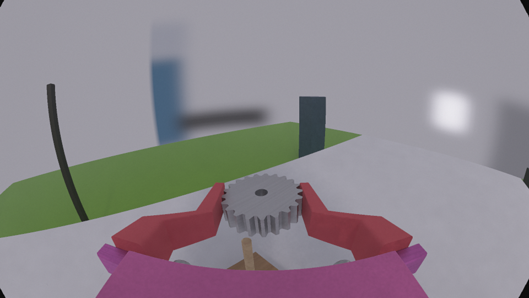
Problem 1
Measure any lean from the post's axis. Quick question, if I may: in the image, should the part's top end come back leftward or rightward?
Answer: It should come back 3° rightward.

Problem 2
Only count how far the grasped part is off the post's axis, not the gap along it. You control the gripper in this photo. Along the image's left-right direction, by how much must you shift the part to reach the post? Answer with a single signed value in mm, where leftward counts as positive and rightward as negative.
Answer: +9.2 mm

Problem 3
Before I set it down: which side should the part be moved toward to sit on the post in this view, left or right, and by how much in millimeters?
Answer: Left, 9.2 millimeters

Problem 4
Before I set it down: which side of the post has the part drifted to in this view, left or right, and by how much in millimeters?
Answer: Right, 9.2 millimeters

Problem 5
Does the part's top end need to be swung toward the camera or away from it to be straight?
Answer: The top end needs to be swung away from the camera.

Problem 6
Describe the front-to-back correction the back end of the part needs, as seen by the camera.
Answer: Leaning away from the camera

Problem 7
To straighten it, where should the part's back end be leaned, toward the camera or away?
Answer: It should be leaned away from the camera.
